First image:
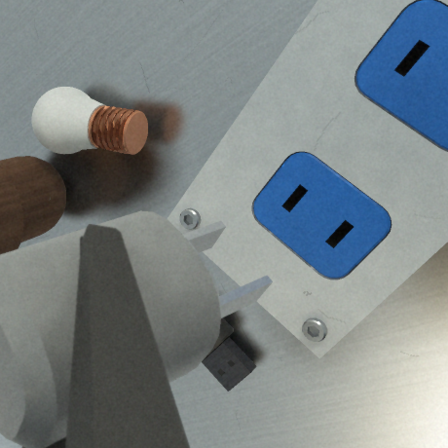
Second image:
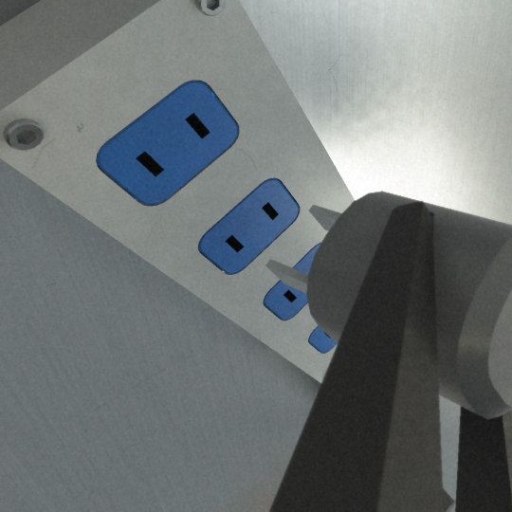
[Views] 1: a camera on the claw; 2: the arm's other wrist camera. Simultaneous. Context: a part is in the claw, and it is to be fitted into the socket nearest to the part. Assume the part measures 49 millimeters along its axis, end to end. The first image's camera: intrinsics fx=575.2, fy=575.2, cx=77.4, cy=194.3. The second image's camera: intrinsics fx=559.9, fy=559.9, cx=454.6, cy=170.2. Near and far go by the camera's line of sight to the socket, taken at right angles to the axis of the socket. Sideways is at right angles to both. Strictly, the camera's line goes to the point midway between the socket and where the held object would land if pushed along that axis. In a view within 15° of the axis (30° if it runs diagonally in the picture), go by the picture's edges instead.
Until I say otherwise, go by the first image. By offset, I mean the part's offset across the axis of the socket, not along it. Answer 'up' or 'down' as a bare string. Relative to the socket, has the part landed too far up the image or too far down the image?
up

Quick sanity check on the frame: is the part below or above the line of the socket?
Above

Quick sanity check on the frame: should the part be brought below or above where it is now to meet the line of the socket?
Below

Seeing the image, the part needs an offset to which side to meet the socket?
The right

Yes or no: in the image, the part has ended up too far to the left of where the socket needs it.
Yes

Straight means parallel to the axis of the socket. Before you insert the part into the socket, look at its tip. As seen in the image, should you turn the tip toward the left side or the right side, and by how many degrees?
The left side, 18 degrees

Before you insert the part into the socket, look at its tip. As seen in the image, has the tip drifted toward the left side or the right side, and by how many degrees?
The right side, 18 degrees

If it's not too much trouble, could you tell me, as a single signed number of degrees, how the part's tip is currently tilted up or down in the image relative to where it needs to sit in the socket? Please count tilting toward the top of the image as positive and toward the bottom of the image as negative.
+5°

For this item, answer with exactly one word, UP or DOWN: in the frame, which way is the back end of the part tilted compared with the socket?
DOWN

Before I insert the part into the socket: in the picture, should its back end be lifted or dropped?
Lifted
